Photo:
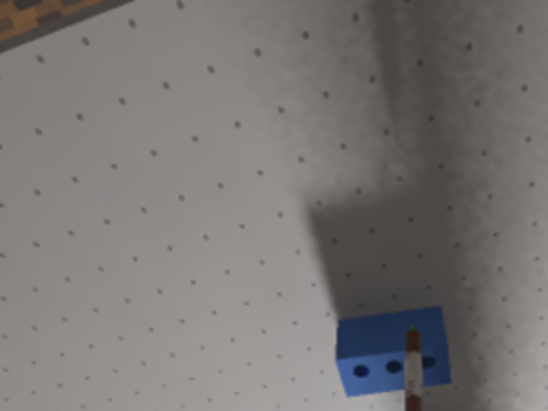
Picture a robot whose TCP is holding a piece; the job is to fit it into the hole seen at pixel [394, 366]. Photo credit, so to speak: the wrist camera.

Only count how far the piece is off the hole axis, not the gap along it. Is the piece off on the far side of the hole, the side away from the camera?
No
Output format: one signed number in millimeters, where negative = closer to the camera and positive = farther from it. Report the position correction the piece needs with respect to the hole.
26.0
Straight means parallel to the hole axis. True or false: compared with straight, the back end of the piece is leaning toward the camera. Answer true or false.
true
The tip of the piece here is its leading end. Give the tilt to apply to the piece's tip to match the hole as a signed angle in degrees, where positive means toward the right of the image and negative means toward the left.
-3°
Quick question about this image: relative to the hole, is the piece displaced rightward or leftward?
It's displaced rightward.
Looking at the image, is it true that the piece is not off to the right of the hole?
No
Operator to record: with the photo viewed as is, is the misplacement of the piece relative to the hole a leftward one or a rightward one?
Rightward
